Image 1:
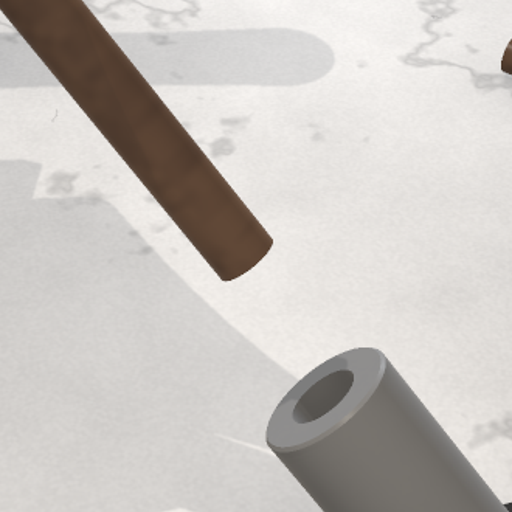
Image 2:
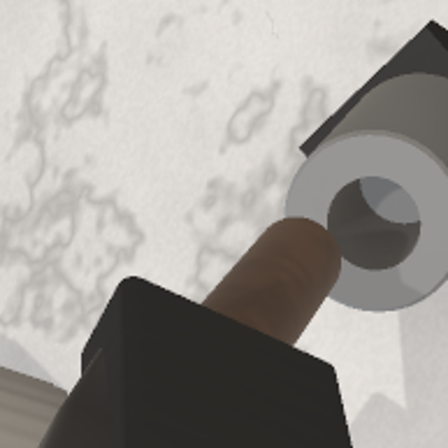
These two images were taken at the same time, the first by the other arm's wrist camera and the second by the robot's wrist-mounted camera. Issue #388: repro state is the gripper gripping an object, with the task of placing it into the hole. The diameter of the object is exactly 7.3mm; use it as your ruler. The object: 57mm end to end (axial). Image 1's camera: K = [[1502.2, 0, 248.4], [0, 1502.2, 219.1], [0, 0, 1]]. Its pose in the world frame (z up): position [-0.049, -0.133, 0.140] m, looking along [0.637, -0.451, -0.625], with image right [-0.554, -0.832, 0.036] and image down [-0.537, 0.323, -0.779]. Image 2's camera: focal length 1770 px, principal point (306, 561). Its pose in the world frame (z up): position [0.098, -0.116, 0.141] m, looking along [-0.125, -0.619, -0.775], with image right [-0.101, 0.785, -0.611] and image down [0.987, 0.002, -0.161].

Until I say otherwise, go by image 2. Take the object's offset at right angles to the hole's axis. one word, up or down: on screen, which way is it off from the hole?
up
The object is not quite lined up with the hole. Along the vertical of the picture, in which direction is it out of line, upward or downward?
Upward
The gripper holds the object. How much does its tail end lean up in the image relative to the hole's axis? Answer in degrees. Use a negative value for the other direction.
0
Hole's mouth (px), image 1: (322, 396)
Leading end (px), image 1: (246, 259)
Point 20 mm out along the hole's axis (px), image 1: (218, 268)
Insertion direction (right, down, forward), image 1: [0.60, 0.75, 0.29]
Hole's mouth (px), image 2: (373, 223)
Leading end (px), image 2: (298, 260)
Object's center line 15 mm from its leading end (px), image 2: (256, 314)
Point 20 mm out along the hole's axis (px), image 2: (331, 286)
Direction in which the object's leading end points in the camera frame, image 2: [0.21, -0.42, 0.88]
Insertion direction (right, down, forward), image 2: [0.21, -0.42, 0.88]
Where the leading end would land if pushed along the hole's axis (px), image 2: (342, 203)
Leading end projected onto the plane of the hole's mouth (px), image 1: (347, 383)
